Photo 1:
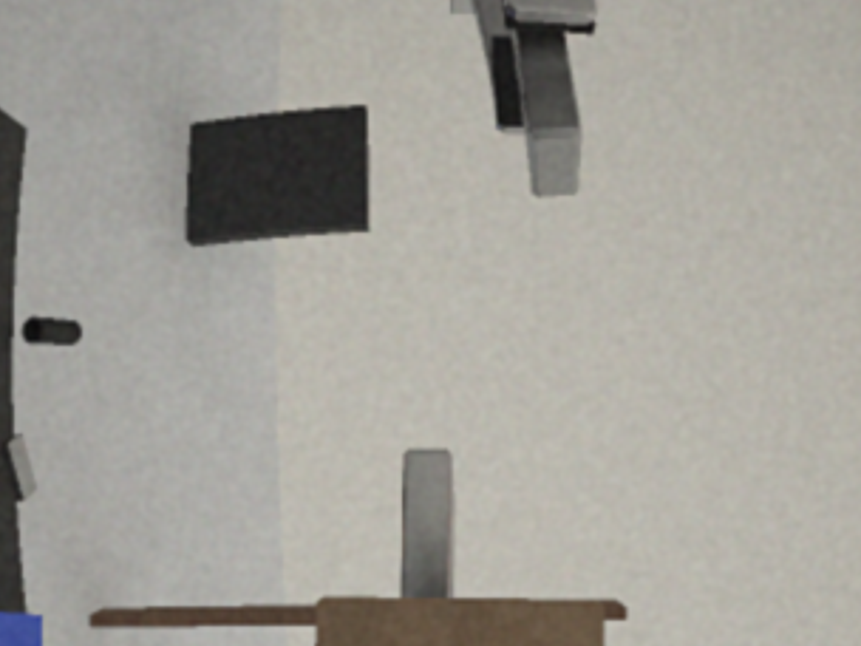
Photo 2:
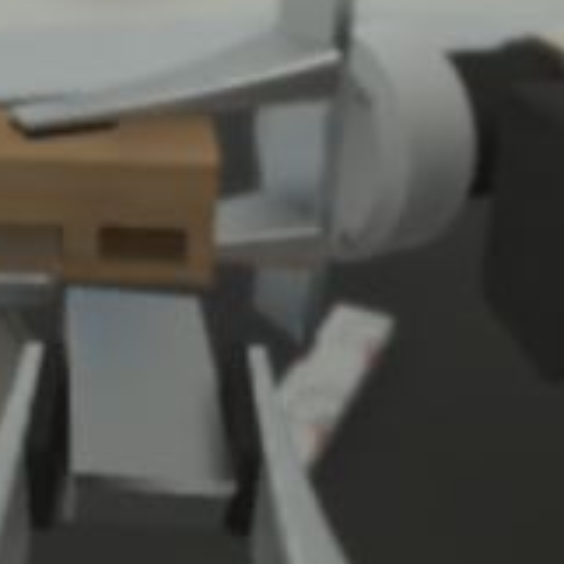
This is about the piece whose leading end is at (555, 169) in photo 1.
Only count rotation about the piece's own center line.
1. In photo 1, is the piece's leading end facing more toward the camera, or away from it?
toward
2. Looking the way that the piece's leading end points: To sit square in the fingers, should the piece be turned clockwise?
no
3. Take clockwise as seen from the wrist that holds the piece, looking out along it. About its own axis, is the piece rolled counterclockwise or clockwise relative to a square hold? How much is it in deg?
clockwise, 8 degrees
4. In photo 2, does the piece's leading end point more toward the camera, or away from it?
away
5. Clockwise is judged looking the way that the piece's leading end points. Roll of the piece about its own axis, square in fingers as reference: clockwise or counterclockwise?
clockwise
